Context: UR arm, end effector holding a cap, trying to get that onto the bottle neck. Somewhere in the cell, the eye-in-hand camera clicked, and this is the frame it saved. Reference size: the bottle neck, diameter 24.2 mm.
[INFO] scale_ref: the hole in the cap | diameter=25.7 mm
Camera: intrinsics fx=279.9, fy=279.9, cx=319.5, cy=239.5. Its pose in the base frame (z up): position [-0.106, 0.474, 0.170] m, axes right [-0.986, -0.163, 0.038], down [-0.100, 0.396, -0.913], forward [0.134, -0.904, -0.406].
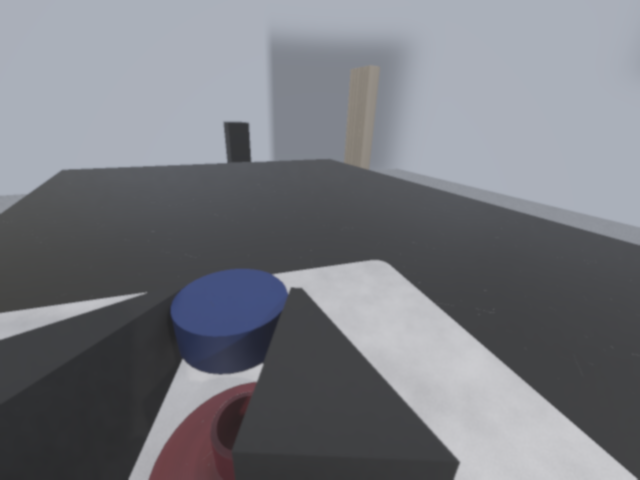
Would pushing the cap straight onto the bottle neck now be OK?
Yes. It's lined up and straight, so push it straight on.
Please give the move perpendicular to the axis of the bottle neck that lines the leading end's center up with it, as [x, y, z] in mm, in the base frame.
[0.0, 0.0, 0.0]
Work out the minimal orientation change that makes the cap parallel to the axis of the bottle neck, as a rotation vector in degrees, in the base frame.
[0, 0, 0]
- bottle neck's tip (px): (245,421)
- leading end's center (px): (236,331)
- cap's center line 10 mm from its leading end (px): (233,304)
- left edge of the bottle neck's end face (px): (211,431)
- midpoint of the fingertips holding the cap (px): (243,305)
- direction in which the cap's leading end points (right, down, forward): [-0.04, 0.91, 0.41]
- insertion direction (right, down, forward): [-0.04, 0.91, 0.41]
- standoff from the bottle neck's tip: 41 mm
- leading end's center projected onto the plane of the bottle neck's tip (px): (245,421)
